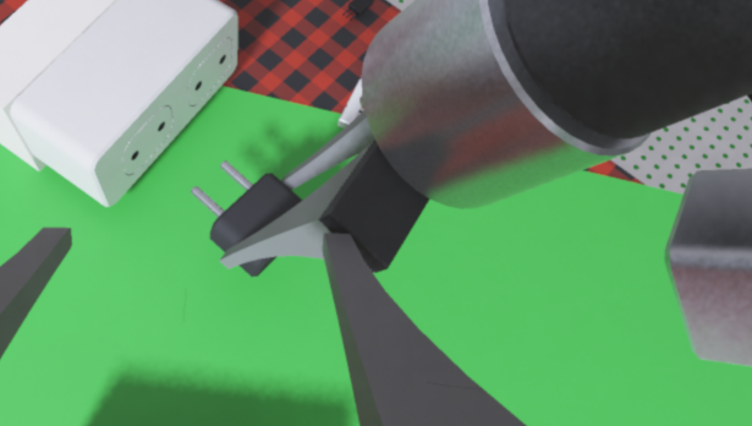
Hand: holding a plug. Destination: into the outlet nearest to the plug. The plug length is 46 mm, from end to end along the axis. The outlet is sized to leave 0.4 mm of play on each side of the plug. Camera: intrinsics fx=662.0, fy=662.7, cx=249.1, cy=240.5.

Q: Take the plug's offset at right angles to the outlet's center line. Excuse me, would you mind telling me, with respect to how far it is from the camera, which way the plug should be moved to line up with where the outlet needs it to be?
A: Farther from the camera

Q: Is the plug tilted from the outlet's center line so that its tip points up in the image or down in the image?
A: up

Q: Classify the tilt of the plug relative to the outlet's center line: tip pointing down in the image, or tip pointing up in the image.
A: up

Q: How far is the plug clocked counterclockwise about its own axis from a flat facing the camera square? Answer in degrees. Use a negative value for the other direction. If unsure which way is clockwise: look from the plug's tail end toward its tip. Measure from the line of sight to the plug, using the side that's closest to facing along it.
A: -27

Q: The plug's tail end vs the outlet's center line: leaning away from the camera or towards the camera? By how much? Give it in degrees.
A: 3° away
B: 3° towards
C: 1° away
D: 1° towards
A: A

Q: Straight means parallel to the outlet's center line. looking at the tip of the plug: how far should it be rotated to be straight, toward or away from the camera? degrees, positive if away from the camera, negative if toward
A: +3°

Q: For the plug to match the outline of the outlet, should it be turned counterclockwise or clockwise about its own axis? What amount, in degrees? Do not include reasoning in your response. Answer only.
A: counterclockwise, 9°
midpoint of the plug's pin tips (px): (208,176)
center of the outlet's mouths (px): (148,140)
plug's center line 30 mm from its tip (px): (258,221)
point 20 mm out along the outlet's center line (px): (182,164)
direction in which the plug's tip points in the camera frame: [-0.73, -0.66, 0.14]
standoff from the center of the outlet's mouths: 34.9 mm
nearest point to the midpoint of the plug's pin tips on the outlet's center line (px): (208,182)
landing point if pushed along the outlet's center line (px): (146,134)
